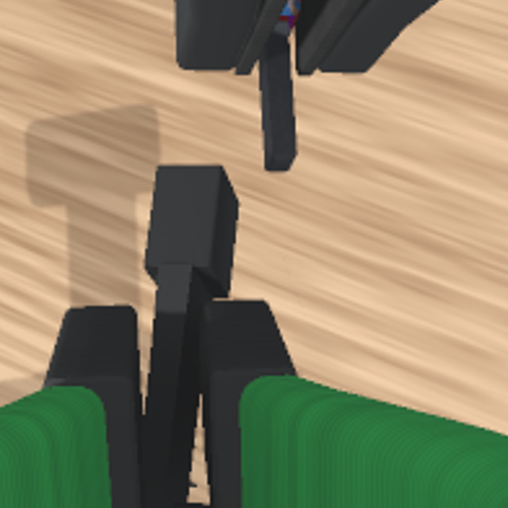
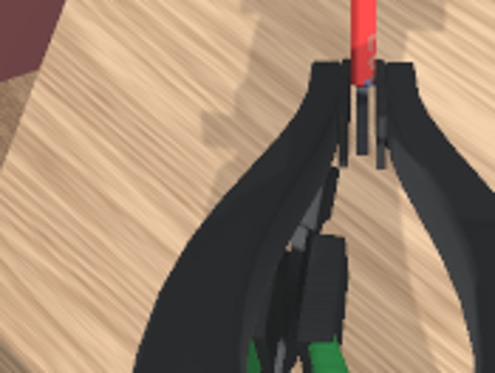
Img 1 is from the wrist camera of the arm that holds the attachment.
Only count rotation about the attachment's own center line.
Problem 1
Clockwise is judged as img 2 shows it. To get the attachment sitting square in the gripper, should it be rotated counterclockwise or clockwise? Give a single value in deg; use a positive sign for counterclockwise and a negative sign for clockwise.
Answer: 14.4
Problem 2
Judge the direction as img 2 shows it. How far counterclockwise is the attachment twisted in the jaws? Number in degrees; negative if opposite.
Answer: -14.4
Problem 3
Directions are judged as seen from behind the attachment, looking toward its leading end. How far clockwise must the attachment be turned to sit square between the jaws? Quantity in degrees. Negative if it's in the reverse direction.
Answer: 14.4
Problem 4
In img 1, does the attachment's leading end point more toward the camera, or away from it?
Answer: away
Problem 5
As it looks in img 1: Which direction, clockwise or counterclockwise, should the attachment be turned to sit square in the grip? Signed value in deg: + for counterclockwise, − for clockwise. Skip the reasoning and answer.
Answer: -14.4
